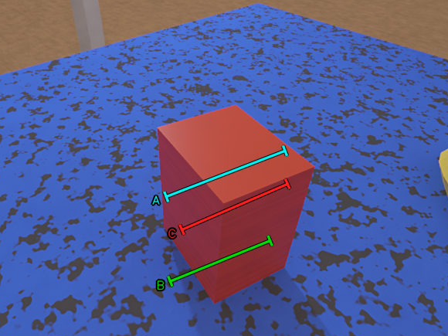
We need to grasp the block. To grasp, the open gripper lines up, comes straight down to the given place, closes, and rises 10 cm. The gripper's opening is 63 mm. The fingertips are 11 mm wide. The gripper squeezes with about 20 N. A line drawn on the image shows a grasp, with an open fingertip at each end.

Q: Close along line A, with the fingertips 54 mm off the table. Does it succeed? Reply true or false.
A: true
